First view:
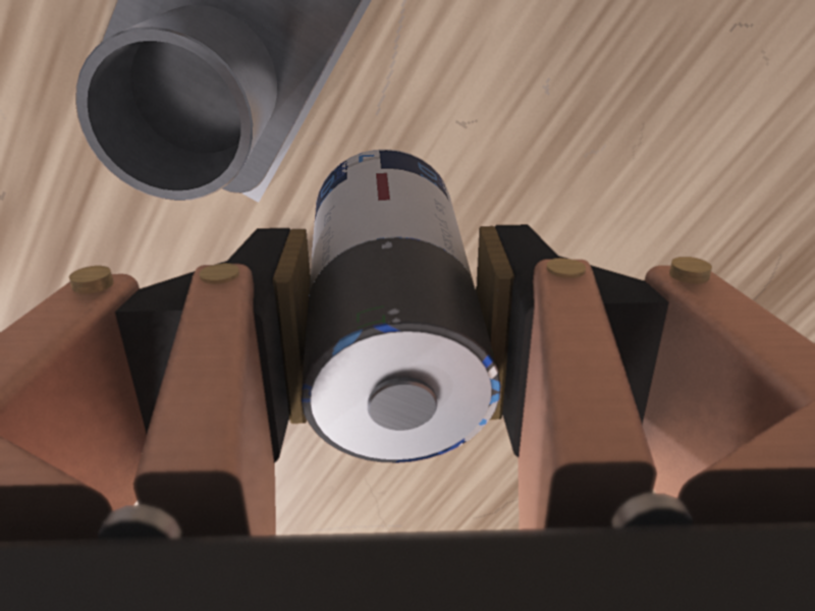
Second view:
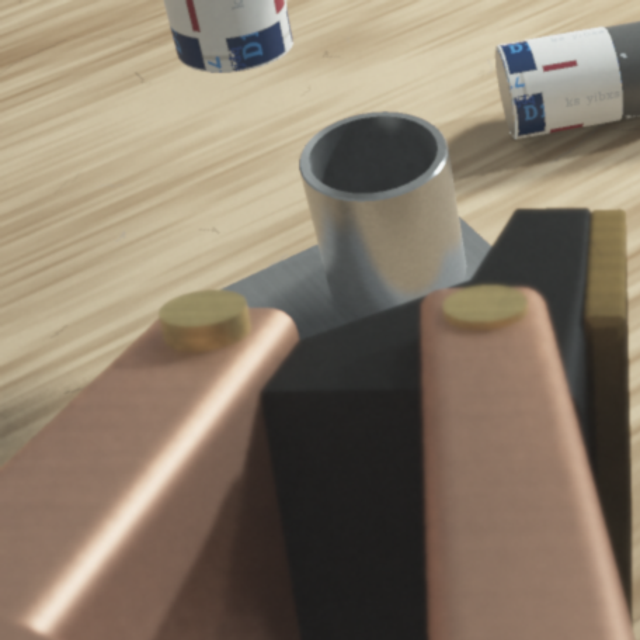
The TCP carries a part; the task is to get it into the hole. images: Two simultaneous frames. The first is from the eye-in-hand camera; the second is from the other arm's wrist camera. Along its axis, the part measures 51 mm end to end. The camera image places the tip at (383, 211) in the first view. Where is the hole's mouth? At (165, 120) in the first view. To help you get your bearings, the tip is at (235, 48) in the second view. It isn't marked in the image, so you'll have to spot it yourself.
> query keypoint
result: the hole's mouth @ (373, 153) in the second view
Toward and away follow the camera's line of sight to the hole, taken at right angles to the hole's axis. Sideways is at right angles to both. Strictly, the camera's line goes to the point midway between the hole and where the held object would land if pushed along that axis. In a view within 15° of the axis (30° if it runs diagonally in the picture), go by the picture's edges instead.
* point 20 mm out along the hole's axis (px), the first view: (130, 153)
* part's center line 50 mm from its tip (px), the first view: (402, 401)
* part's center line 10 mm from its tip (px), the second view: (226, 7)
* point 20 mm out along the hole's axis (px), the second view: (357, 76)
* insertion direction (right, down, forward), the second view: [0.01, 0.70, 0.72]
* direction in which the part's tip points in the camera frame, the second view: [0.01, 0.78, 0.63]
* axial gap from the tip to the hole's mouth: 9.7 mm
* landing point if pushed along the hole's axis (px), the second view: (245, 84)
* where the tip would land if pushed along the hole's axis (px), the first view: (383, 193)
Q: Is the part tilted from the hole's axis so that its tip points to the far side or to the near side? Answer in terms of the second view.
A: near side
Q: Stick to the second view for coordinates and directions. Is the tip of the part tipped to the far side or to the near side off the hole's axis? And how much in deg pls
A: near side, 6 deg
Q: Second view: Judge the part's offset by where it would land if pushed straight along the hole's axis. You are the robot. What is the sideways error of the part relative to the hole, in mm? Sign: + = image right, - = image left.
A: -24.2 mm
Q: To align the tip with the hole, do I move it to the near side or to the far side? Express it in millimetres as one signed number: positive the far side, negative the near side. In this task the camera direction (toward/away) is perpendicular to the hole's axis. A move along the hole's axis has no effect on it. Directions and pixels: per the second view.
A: -36.7
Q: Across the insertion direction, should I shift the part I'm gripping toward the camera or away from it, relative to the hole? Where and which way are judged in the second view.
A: I should shift it toward the camera.
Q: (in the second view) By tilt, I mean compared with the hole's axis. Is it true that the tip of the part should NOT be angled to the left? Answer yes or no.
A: yes
